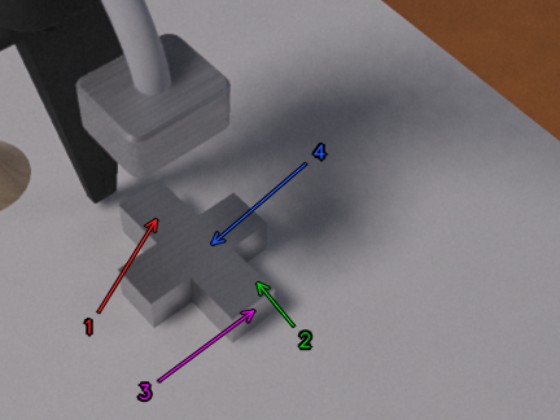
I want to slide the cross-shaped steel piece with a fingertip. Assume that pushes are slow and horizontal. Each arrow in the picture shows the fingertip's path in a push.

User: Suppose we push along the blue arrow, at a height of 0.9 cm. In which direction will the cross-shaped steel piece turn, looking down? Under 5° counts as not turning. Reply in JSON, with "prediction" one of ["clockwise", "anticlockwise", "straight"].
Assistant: {"prediction": "straight"}
